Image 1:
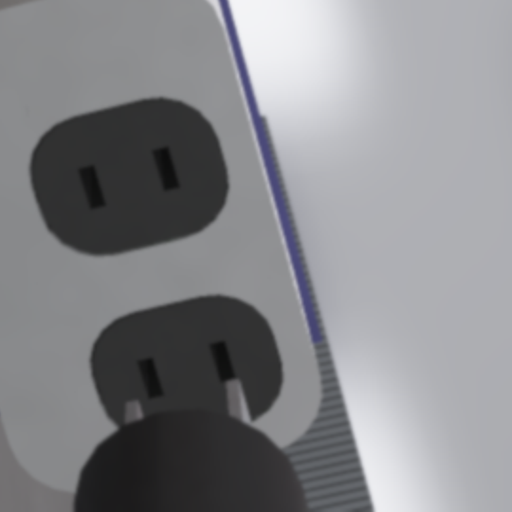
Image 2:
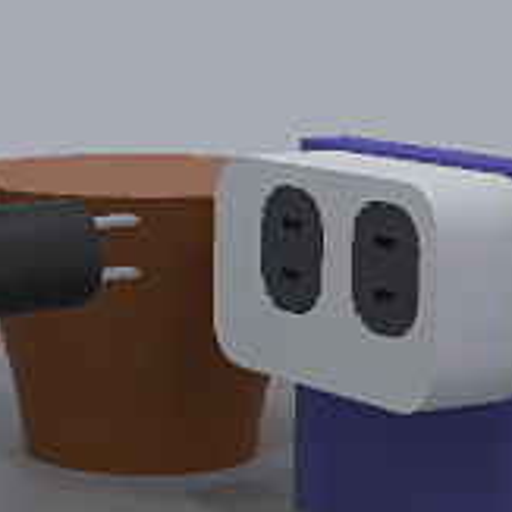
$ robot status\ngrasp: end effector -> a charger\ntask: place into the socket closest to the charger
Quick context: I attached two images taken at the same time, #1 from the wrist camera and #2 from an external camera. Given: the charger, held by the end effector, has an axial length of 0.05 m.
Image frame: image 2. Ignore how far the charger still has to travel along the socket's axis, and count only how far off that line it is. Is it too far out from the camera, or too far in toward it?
Too far in toward the camera, 6.8 mm.

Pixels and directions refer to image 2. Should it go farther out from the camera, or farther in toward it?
Farther out from the camera, 6.8 mm.

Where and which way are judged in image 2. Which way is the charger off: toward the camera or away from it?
Toward the camera, 6.8 mm.

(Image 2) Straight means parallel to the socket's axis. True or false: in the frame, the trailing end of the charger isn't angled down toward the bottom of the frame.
False

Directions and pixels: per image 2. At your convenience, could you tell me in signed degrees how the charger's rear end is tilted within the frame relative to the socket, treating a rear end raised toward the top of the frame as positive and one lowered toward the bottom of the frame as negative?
-1.7°

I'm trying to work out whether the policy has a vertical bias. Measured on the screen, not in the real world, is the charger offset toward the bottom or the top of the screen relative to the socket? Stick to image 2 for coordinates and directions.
Top

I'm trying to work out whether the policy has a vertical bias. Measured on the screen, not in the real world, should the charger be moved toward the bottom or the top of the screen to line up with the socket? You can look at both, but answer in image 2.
Bottom
